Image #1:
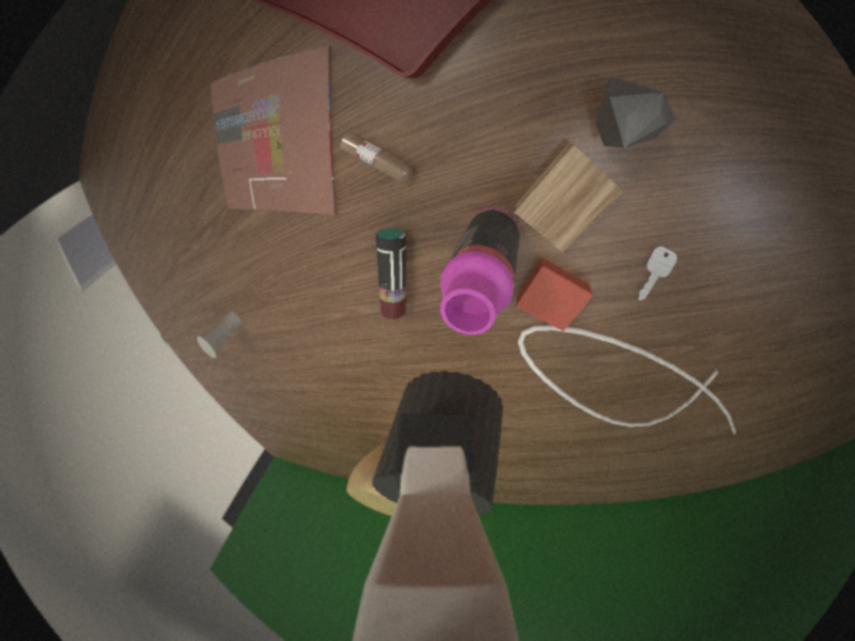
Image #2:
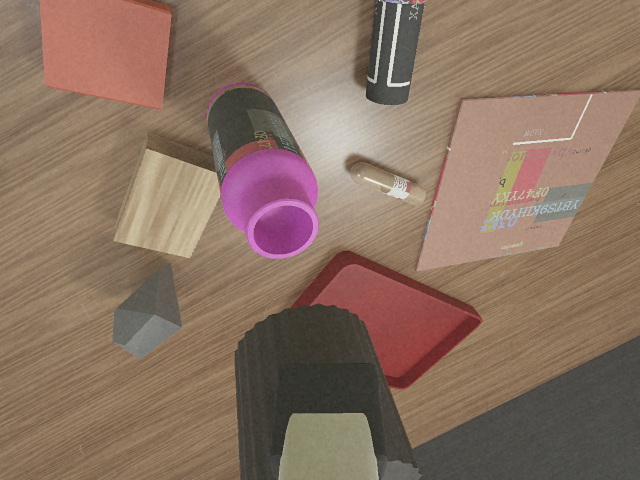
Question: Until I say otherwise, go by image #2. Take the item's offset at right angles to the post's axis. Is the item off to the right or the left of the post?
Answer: It's off to the left.
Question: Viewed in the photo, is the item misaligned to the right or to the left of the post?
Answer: Left
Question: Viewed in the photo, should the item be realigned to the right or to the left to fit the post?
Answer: Right
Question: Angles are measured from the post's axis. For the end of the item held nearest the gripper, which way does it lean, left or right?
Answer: left
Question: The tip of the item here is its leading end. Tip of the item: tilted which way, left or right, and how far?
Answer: 4° to the right
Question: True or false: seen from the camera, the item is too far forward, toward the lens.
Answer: True
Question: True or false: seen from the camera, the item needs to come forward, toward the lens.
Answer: False
